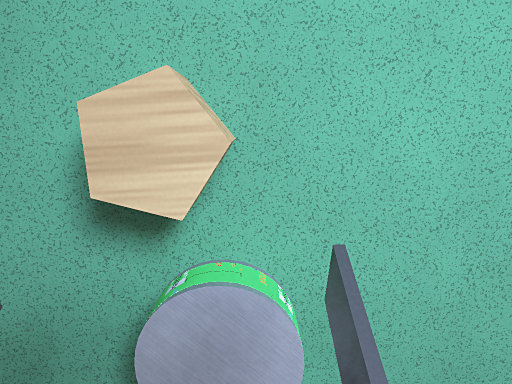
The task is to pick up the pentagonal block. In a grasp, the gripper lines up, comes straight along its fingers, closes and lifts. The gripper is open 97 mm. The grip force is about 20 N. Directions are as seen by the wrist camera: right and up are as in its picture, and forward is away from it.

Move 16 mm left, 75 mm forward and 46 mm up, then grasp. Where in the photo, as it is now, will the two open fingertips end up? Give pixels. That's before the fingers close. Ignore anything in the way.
(68, 148) and (266, 144)

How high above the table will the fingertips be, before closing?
18 mm

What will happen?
It's held firmly, and lifts cleanly.

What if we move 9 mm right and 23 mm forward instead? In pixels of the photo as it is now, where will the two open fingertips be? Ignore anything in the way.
(61, 263) and (340, 257)

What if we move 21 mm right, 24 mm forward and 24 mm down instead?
(97, 332) and (373, 326)

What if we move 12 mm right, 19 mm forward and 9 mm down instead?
(65, 292) and (353, 286)
